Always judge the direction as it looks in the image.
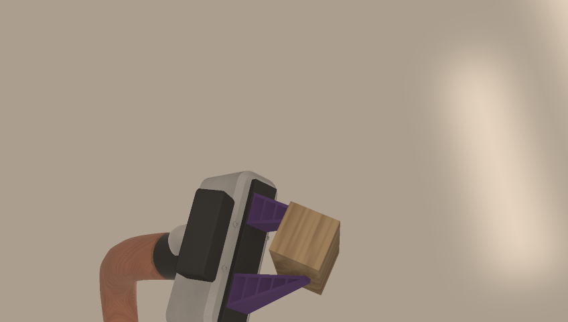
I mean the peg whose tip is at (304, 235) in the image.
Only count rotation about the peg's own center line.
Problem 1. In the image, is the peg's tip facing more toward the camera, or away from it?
Toward
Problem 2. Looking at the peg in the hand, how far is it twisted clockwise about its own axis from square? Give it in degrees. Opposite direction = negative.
12
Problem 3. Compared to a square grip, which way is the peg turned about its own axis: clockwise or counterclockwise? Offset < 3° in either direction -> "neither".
Clockwise
